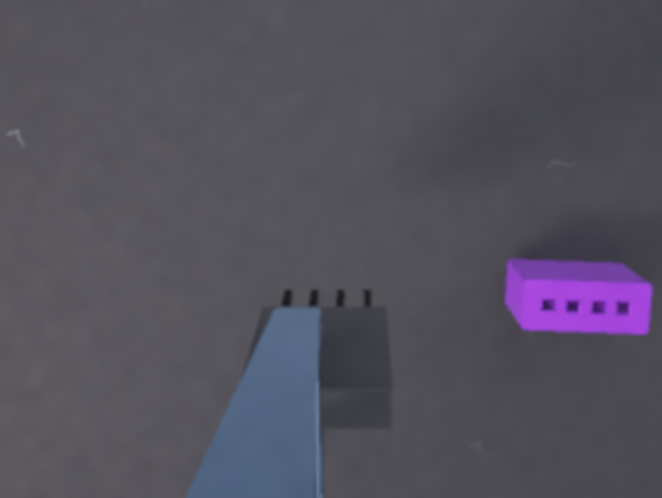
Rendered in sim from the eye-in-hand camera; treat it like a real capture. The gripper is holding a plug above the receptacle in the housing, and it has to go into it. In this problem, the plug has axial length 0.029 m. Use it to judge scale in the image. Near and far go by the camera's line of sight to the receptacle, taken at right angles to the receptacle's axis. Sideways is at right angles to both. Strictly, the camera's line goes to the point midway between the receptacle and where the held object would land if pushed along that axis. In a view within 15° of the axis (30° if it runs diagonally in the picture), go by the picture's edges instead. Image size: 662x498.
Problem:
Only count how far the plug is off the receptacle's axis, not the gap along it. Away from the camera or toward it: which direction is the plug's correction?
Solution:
Away from the camera.

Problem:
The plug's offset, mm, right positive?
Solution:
-31 mm

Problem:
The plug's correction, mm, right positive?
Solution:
31 mm

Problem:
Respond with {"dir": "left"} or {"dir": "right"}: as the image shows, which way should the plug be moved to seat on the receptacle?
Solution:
{"dir": "right"}

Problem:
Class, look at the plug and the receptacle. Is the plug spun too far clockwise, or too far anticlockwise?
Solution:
anticlockwise

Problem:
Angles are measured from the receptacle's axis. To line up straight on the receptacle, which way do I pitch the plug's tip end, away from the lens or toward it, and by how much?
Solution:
Away from the lens, 6°

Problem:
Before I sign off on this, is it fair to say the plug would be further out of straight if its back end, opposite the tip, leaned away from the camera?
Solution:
Yes

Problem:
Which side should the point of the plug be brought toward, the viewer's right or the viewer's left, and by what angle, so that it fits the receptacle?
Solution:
The viewer's left, 3°
